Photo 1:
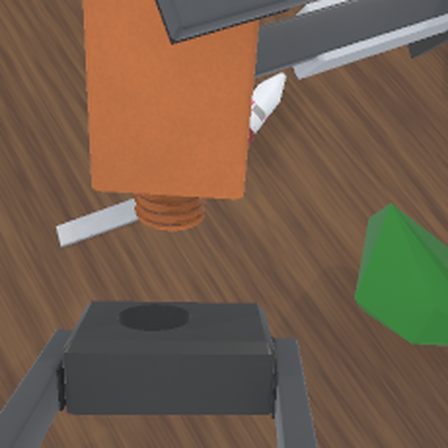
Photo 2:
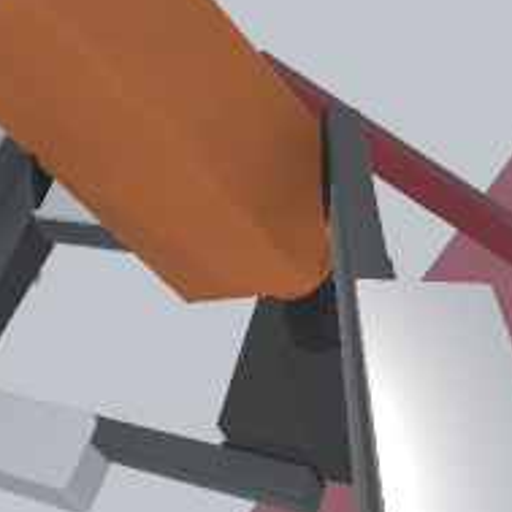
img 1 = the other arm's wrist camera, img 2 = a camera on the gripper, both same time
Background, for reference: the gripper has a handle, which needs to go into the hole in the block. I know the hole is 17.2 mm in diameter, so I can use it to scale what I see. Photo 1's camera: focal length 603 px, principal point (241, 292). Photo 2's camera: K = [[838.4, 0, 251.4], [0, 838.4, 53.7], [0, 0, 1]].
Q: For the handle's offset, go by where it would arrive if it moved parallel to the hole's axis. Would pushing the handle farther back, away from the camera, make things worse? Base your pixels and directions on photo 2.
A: No
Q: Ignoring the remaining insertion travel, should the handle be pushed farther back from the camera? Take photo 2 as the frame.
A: Yes.
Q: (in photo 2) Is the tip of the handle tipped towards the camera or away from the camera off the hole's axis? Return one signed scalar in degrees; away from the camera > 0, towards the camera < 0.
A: -8.2
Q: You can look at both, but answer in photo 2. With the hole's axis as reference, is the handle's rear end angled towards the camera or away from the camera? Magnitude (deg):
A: Away, 8.2 deg
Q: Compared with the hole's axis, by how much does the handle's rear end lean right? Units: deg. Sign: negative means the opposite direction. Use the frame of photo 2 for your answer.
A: -17.2
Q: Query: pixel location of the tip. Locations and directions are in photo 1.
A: (170, 213)
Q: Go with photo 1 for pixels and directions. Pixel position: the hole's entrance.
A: (154, 316)
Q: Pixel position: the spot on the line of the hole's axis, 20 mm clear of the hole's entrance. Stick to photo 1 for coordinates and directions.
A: (153, 232)
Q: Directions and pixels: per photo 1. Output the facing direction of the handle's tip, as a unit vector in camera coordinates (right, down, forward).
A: [-0.09, 0.79, 0.61]
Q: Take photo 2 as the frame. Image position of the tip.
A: (301, 264)
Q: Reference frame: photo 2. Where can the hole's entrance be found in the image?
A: (319, 315)
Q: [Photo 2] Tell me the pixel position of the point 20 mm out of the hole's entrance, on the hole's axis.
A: (299, 260)
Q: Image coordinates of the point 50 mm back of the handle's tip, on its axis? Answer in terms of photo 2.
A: (140, 95)
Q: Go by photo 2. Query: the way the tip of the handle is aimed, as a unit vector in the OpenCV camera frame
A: [0.55, 0.67, 0.49]
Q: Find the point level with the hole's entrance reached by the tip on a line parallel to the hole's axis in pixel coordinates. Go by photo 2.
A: (326, 331)
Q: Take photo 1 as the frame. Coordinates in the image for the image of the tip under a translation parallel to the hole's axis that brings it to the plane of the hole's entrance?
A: (170, 313)
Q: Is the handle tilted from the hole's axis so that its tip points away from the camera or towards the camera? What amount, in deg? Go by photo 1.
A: Away, 19.0 deg
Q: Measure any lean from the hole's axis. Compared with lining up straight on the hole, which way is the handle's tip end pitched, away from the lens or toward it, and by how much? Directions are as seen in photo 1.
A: Away from the lens, 19.0°
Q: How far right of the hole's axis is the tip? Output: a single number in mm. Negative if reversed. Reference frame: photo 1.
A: 4
